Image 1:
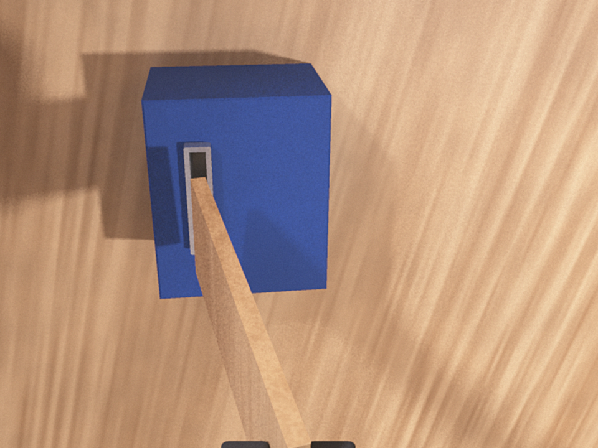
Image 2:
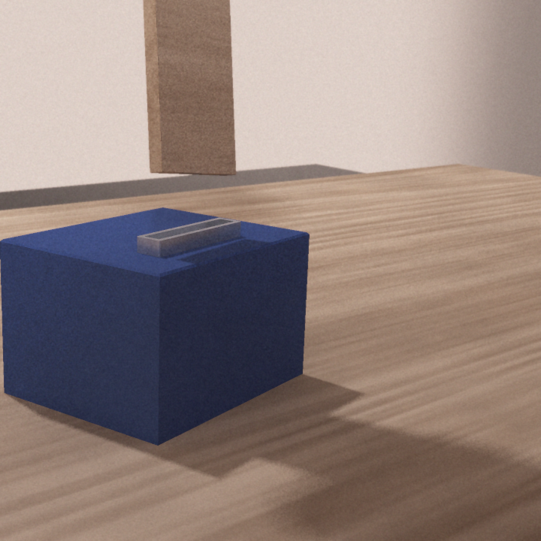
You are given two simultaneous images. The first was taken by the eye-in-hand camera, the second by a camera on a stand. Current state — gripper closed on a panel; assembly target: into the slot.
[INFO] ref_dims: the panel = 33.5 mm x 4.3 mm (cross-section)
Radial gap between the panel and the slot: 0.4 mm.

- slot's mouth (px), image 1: (200, 202)
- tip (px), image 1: (200, 226)
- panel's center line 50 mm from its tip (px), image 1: (237, 333)
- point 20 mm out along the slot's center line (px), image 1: (200, 229)
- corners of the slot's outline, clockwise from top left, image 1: (188, 152), (205, 151), (211, 249), (195, 250)
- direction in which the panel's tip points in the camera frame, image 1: [-0.29, -0.52, 0.80]
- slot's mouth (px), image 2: (191, 228)
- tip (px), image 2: (195, 174)
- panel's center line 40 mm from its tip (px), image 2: (189, 30)
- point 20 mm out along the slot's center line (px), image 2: (192, 158)
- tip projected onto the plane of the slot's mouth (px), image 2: (193, 228)
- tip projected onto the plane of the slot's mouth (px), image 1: (200, 205)
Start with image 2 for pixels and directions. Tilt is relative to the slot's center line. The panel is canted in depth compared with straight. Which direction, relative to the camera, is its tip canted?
Toward the camera
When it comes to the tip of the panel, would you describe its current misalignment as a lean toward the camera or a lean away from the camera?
Toward
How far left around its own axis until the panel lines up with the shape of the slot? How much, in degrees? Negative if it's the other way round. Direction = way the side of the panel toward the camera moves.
0.0
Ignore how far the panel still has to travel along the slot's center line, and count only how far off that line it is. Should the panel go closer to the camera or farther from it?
Closer
